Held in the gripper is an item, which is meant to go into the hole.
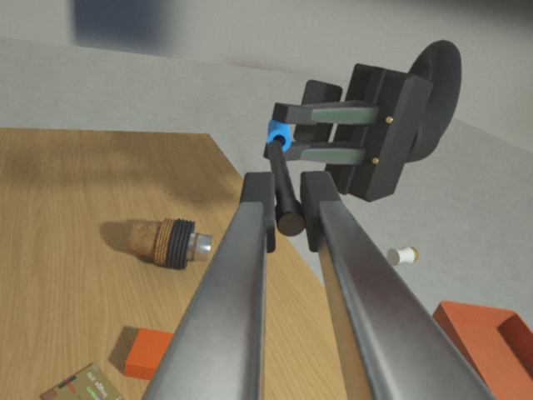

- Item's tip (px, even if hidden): [274, 146]
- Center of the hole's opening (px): [279, 141]
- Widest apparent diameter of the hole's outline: 13 px
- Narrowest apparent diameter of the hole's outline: 13 px
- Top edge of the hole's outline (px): [279, 134]
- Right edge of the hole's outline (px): [285, 141]
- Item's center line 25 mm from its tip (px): [278, 165]
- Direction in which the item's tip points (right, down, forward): [-0.05, -0.44, 0.90]
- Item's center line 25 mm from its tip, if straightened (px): [274, 162]
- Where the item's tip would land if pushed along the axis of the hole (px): [274, 132]

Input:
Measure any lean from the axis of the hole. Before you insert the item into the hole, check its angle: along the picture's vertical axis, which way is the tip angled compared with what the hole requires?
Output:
Up

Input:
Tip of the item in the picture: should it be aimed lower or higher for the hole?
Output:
lower

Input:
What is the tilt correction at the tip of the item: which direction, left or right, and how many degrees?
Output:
Right, 4°

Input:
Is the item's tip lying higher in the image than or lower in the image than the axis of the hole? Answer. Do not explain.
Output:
Higher

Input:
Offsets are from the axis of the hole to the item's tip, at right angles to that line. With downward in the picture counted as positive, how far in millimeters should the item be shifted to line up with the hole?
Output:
+4.9 mm
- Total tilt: 4°
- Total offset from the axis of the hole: 5.6 mm
